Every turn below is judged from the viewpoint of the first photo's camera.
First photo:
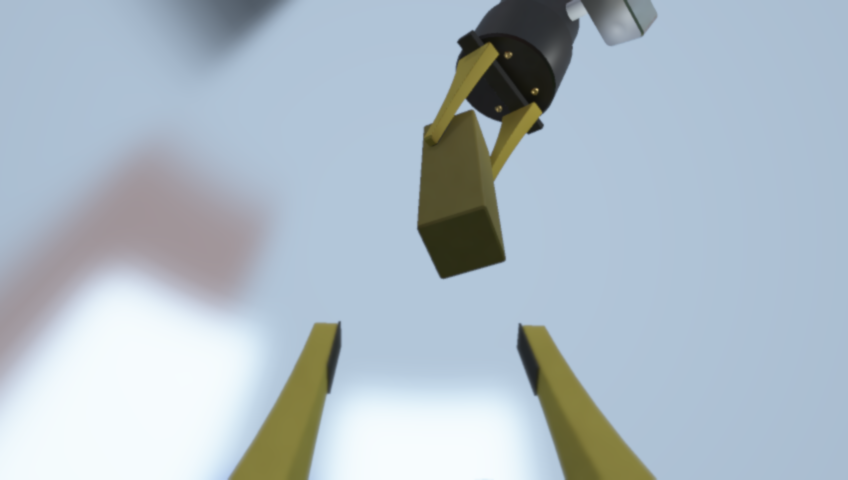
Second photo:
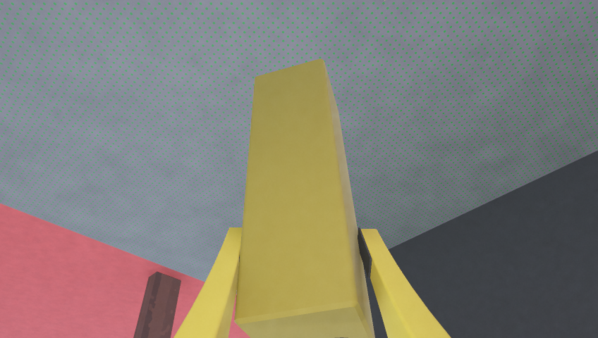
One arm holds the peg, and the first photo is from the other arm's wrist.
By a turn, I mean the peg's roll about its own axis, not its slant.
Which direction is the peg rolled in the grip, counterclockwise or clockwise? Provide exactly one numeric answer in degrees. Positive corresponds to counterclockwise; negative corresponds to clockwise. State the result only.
-18.5
